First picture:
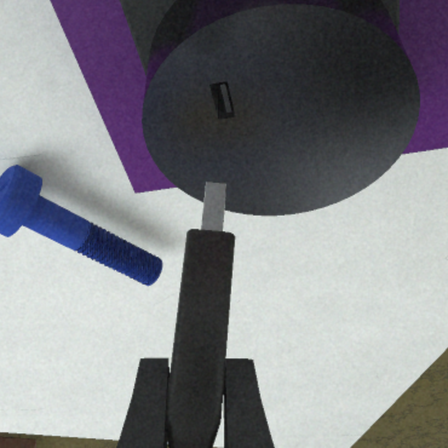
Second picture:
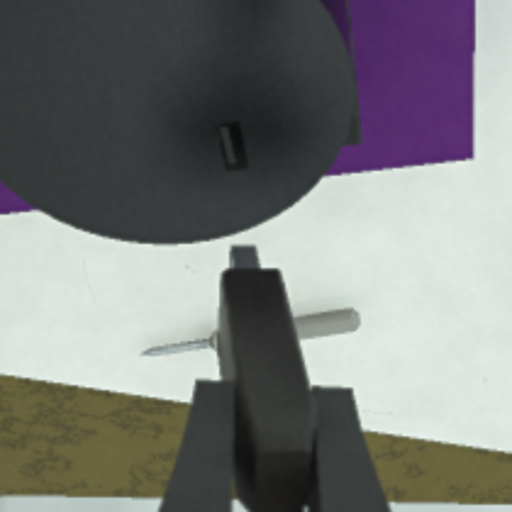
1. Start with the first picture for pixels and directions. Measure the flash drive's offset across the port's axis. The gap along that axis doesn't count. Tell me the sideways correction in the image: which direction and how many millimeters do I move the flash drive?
Right, 2.2 mm

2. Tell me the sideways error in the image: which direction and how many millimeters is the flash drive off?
Left, 2.2 mm

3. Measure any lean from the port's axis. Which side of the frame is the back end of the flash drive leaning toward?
Left

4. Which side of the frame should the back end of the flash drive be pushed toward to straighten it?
Right

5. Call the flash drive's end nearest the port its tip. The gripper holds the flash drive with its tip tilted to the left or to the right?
The tip is tilted to the right.

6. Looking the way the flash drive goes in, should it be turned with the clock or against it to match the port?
Against it

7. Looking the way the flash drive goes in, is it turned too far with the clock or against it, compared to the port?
With it

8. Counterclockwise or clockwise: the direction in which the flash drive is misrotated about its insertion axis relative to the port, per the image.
clockwise

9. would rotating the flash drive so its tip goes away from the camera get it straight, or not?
yes

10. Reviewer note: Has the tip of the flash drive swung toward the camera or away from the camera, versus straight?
The tip has swung 17° toward the camera.

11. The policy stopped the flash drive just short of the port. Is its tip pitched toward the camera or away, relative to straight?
Its tip is pitched toward the camera.
